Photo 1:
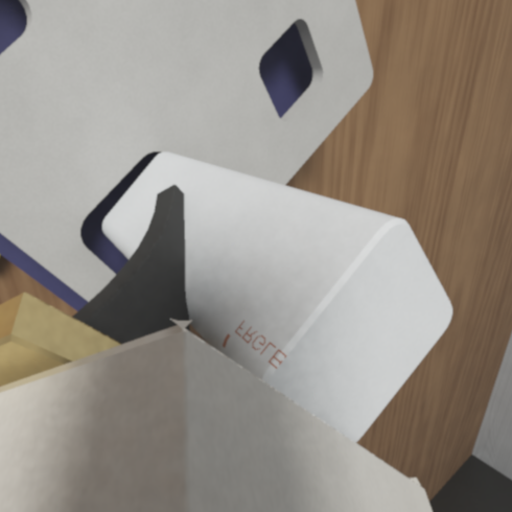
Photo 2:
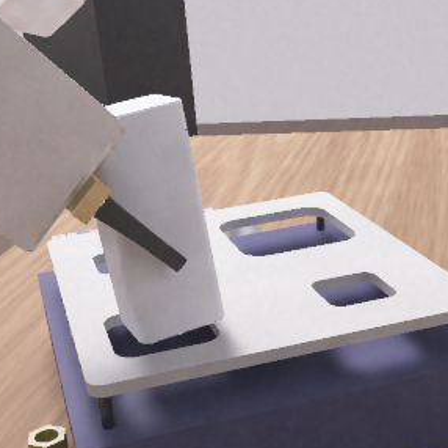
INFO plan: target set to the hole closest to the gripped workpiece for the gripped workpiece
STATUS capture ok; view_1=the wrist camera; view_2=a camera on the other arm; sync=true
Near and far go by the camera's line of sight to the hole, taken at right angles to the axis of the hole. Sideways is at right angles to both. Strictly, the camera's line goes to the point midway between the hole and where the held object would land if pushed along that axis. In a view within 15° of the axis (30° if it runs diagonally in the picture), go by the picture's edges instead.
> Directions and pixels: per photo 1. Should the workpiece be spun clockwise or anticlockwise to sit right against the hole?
clockwise
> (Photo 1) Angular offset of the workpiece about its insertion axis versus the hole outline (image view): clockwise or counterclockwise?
counterclockwise
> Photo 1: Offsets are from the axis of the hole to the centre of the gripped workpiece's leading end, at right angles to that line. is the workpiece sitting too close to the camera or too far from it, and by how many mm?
too far from the camera, 1.6 mm
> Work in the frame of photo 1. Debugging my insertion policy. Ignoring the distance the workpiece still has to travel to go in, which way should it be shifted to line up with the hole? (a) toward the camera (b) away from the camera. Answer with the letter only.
a
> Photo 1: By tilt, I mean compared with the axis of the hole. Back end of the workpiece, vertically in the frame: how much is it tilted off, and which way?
3°, down
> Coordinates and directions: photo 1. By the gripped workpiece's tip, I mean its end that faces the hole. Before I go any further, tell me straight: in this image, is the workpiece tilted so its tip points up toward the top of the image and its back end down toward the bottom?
Yes
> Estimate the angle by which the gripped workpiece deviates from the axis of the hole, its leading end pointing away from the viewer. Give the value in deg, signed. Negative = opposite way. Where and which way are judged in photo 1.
5
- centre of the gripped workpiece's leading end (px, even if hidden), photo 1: [164, 217]
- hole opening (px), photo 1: [151, 226]
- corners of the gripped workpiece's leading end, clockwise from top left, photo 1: [164, 148], [222, 209], [165, 278], [98, 227]
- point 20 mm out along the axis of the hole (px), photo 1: [182, 243]
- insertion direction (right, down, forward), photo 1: [-0.52, -0.30, 0.80]
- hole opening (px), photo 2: [160, 327]
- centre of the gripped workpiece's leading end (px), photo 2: [172, 319]
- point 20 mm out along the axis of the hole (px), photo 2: [153, 282]
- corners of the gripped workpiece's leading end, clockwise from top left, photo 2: [120, 319], [196, 295], [226, 318], [144, 346]
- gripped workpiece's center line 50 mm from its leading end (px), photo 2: [144, 199]
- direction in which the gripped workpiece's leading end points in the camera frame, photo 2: [0.20, 0.89, 0.41]
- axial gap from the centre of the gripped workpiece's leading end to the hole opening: 2.7 mm
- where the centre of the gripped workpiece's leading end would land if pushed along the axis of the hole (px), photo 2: [172, 325]
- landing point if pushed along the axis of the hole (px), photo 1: [161, 215]
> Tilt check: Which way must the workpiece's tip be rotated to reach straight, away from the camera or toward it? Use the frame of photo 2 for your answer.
The tip must be rotated 3° away from the camera.
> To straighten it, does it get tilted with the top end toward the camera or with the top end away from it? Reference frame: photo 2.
Top toward
